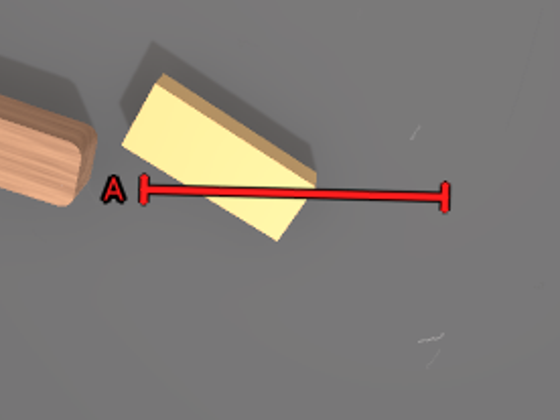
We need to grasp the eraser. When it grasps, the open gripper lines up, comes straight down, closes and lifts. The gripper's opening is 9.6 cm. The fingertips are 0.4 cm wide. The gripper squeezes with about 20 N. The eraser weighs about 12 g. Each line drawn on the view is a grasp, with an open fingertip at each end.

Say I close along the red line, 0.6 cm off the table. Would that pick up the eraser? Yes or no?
No
